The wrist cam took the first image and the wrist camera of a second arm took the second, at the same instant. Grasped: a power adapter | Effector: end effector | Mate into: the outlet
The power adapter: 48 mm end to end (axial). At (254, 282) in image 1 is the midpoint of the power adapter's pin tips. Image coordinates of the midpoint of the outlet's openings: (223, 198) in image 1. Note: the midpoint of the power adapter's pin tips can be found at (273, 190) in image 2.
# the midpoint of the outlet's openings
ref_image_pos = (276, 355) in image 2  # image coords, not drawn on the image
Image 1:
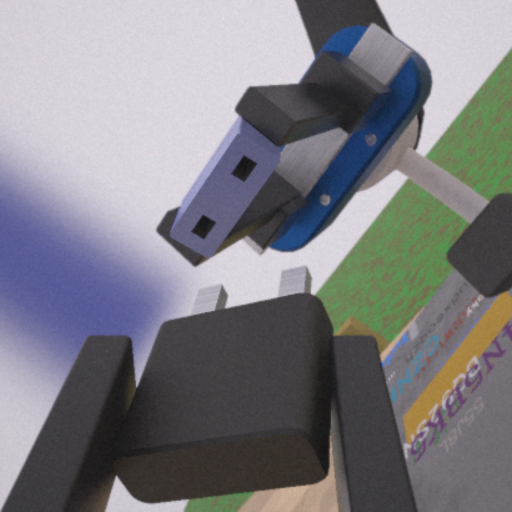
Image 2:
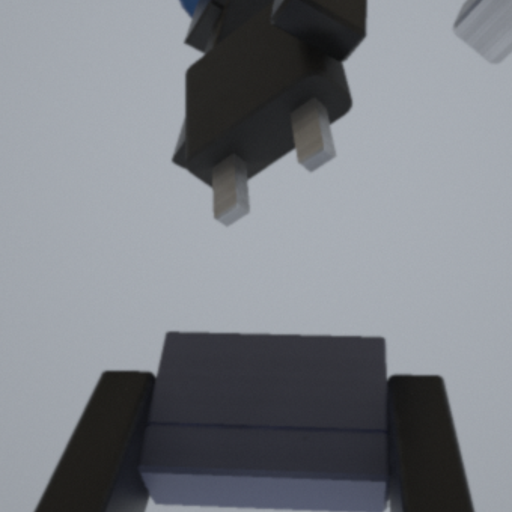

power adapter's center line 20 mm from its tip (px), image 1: (241, 344)
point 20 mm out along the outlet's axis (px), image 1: (215, 232)
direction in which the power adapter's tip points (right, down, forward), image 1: [0.11, -0.46, 0.88]
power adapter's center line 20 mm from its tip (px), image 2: (265, 122)
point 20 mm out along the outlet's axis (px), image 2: (284, 265)
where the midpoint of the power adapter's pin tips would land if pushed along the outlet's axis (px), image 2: (260, 312)
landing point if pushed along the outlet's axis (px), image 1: (259, 227)
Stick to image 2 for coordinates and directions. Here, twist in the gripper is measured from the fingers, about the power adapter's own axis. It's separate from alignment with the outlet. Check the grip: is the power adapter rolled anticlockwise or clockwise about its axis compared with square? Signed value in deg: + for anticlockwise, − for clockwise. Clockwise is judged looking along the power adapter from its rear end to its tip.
20.2
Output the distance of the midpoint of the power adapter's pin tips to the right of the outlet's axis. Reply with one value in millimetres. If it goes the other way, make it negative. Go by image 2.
-3.6
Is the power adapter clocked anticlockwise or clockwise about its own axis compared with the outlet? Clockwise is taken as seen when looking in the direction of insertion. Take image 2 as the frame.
clockwise
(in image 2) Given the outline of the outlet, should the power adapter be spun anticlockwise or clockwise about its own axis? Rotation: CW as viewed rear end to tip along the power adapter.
anticlockwise
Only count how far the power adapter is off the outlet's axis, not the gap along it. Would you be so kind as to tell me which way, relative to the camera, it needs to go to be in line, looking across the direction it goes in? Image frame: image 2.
Away from the camera
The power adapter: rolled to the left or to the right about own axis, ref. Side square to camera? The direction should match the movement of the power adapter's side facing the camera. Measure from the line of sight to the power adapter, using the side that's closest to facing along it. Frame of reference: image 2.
left
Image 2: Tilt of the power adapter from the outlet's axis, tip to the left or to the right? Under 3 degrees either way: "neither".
right
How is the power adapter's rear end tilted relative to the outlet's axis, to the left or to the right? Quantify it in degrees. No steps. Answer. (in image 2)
9.5 degrees left
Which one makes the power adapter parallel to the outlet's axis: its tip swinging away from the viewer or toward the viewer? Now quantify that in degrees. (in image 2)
1.2 degrees away
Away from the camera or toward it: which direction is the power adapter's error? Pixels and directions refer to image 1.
Away from the camera.
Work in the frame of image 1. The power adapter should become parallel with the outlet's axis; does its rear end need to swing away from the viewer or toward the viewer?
toward
